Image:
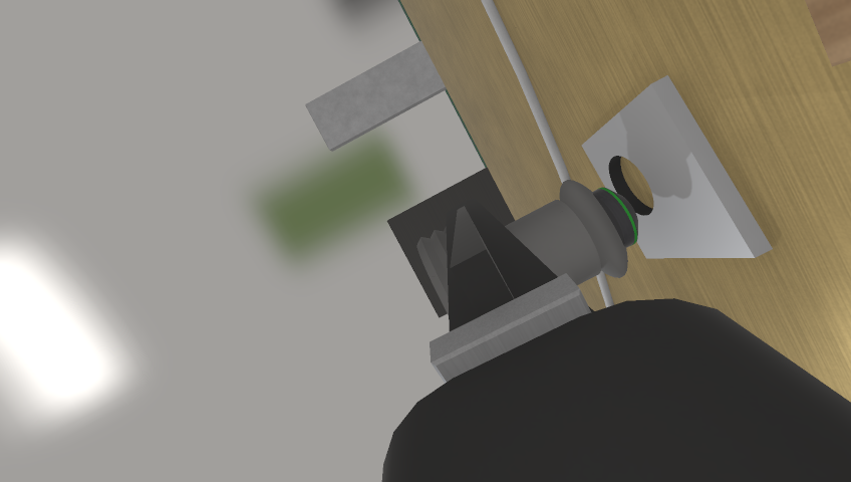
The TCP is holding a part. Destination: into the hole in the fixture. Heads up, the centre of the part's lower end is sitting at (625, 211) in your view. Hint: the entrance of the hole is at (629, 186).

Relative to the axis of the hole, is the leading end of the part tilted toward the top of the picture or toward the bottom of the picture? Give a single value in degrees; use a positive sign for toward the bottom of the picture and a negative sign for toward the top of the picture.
0

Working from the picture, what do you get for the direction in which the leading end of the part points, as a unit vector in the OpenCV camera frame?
[0.88, -0.46, -0.04]

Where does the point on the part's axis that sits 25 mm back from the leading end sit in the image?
(569, 240)

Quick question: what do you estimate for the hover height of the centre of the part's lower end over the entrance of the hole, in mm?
11

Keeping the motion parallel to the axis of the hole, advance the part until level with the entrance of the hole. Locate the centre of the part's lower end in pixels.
(650, 198)

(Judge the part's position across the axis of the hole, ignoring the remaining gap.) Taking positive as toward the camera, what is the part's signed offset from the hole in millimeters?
+9 mm

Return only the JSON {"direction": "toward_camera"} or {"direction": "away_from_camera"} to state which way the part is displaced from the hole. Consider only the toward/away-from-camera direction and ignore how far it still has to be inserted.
{"direction": "toward_camera"}

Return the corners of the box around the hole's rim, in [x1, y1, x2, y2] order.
[608, 155, 653, 215]

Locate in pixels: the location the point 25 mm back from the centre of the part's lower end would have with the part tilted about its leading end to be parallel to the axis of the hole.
(569, 240)
